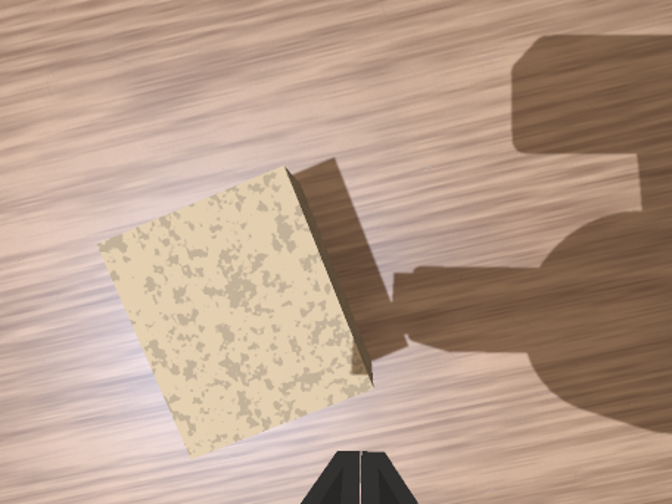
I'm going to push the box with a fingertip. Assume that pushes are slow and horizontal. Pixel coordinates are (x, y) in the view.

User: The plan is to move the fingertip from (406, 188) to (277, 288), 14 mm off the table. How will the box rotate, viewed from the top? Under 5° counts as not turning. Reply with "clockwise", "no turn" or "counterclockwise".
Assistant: no turn
